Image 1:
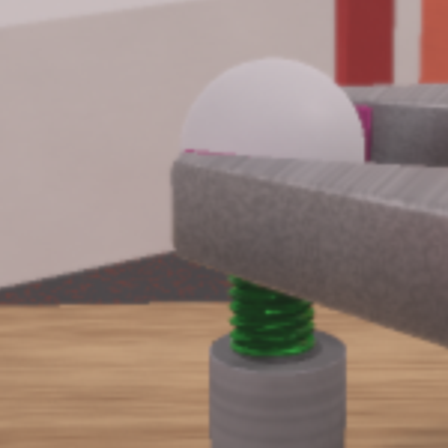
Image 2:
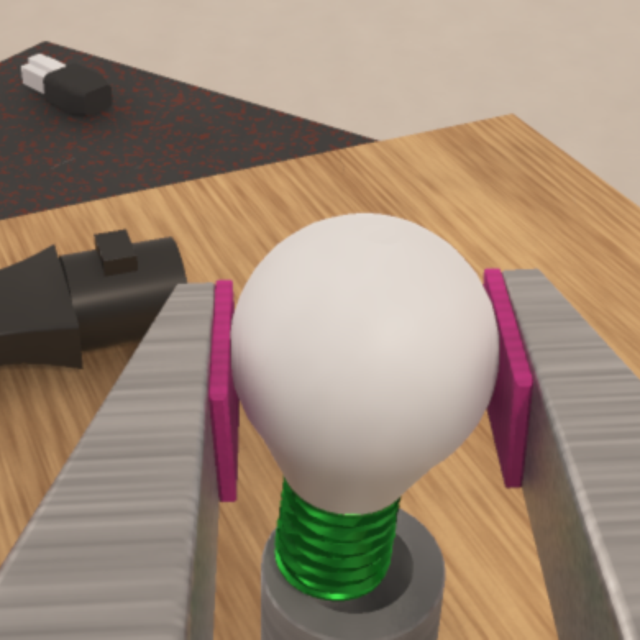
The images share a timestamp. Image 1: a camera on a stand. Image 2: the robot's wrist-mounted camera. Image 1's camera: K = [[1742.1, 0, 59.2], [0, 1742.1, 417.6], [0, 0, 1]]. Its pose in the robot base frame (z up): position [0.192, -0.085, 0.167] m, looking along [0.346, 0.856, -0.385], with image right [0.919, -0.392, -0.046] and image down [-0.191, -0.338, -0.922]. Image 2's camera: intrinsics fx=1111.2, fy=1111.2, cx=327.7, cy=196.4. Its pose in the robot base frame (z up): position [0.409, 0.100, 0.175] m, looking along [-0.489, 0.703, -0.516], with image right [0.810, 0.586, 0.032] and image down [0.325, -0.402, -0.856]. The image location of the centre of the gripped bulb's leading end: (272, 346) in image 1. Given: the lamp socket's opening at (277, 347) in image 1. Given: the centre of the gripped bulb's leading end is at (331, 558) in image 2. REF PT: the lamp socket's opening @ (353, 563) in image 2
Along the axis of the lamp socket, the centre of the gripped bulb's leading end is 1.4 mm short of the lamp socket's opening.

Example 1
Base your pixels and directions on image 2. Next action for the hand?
Tilt the gripped bulb's upper end 4.4° left and 2.6° to the near side, pivoting on its bottom. Move the gripped bulb 3 mm right and 1 mm to the far side. Then push it straight in.
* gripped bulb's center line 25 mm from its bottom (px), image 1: (271, 218)
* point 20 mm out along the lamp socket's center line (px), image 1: (277, 249)
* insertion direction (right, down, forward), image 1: [0.05, 0.92, 0.39]
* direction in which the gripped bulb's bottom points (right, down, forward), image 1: [0.04, 0.95, 0.30]
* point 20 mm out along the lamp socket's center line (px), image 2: (359, 462)
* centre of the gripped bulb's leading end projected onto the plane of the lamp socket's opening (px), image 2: (330, 564)
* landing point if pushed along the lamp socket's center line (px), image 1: (272, 353)
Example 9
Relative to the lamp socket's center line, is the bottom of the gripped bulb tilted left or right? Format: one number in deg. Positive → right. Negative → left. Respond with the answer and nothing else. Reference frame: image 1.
0.3
